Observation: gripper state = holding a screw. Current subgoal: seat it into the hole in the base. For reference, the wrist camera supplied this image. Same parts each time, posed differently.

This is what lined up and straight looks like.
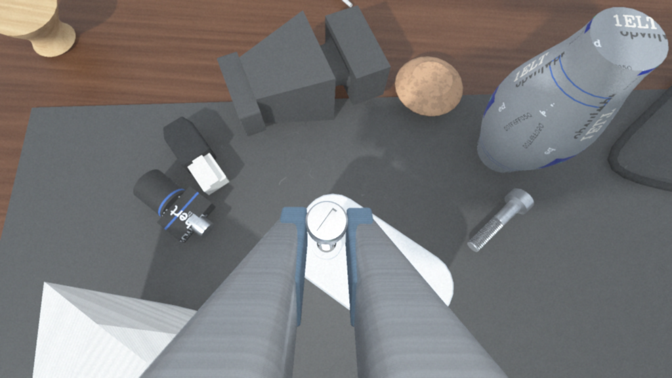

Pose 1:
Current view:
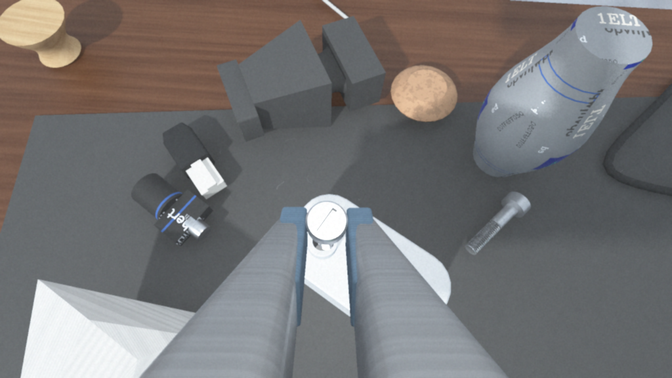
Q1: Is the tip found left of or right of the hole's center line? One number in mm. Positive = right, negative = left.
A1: 1.5

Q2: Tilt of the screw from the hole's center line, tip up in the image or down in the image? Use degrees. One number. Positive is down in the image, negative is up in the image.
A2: -4

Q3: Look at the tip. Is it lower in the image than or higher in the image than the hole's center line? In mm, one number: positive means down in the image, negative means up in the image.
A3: 0.7

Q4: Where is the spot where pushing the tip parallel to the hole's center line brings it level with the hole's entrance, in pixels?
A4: (326, 242)

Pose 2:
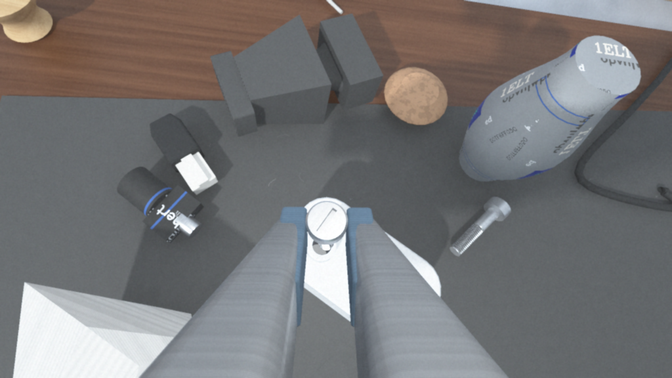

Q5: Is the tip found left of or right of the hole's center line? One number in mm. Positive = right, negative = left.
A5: 1.2

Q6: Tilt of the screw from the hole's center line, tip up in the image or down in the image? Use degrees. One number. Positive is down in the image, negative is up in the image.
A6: 0

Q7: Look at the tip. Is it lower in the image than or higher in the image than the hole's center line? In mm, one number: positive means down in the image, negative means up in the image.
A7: -0.5

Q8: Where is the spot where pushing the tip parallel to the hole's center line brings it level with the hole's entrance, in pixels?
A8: (325, 243)

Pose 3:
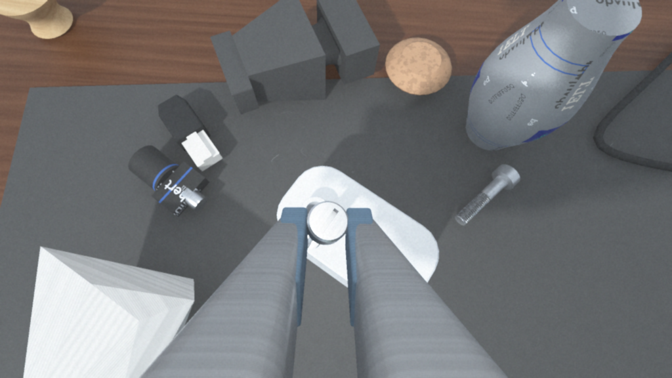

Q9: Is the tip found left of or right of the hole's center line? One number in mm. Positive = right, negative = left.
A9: -0.8

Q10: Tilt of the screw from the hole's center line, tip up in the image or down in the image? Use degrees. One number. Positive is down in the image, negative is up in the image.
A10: 0

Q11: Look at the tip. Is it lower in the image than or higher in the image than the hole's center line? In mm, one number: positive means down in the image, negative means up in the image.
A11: 11.9

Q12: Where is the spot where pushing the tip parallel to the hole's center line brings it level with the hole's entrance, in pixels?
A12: (312, 242)

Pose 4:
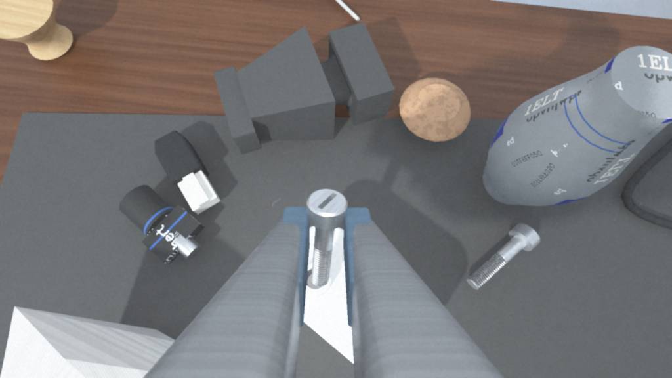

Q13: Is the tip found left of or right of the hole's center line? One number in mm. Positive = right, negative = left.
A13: 1.6

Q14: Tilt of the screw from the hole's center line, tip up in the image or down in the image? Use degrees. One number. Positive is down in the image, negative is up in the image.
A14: 33

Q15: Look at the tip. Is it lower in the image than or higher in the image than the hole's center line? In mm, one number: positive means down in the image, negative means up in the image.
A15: 0.6

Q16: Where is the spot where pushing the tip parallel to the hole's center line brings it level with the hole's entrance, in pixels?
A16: (320, 280)

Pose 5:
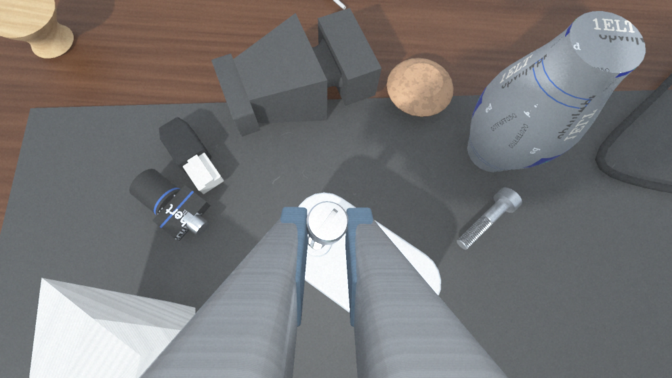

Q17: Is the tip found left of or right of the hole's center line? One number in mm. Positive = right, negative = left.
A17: 0.2

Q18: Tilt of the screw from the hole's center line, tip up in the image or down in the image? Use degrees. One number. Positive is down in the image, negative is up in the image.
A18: -1

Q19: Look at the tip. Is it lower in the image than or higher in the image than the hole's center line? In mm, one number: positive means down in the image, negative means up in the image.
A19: 1.3

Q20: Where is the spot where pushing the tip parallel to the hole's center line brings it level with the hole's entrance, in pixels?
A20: (317, 243)

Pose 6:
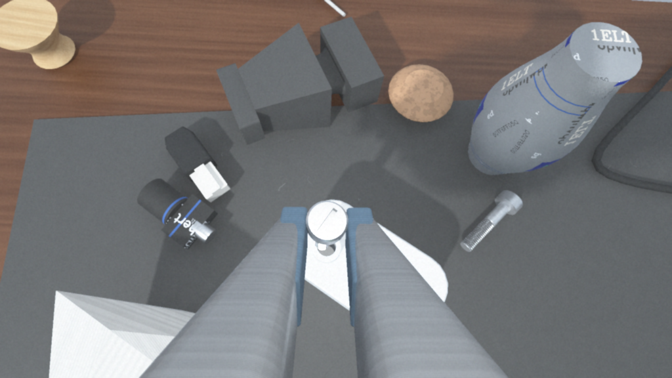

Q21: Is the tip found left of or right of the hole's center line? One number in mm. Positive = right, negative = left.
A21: -1.7

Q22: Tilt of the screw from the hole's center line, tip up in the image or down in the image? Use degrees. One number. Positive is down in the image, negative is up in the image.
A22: 0

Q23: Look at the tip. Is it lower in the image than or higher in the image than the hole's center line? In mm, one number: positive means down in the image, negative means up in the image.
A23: -0.5

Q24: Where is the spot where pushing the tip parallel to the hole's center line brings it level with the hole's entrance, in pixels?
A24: (322, 245)

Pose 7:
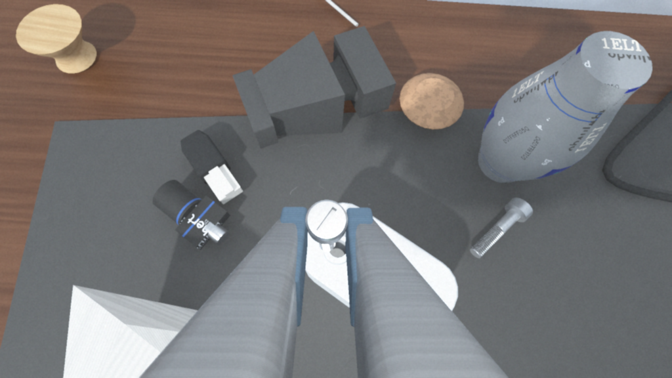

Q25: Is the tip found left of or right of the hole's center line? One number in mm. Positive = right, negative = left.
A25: -4.3

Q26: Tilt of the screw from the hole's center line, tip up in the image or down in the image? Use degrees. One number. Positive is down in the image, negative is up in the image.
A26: 0

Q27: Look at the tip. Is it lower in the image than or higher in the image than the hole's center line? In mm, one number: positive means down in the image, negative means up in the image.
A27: 0.2

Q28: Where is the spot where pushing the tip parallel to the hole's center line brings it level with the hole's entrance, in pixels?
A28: (326, 248)
